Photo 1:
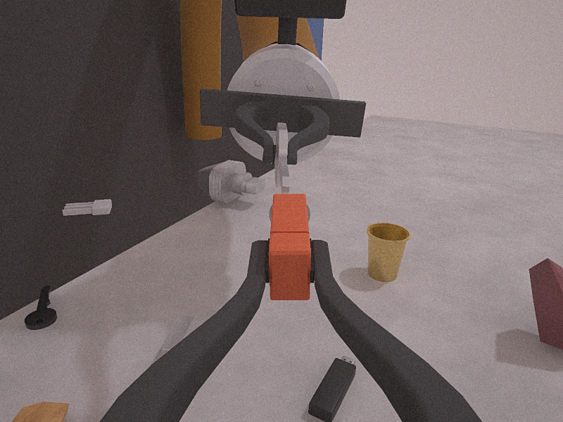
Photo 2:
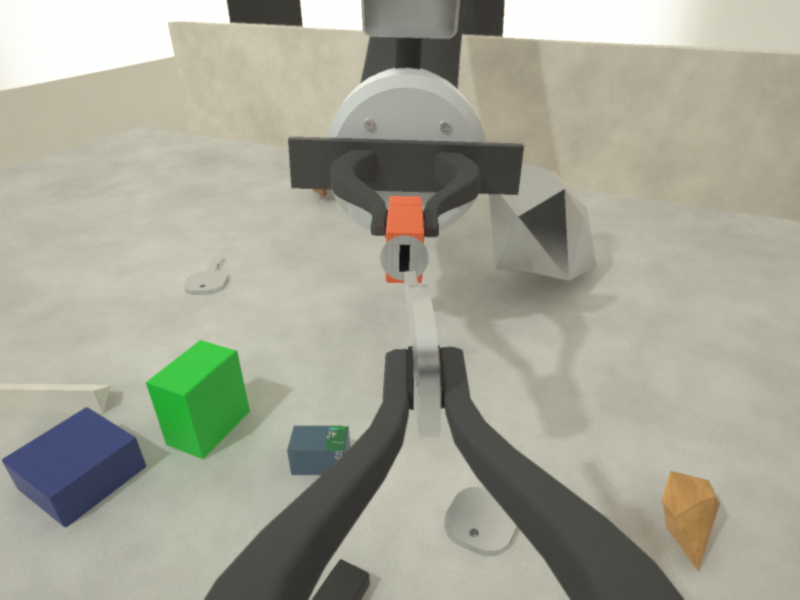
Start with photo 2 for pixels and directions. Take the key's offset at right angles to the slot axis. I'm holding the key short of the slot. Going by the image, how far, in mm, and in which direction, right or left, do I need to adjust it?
1.5 mm, left
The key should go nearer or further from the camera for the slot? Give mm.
Further, 1.2 mm.
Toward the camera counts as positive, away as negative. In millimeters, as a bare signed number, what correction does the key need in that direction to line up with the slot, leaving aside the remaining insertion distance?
-1.2
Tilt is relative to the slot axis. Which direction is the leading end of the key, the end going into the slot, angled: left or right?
left
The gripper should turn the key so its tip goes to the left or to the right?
So the tip goes to the right.
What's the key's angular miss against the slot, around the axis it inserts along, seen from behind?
4 degrees counterclockwise
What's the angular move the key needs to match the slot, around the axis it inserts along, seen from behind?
4 degrees clockwise
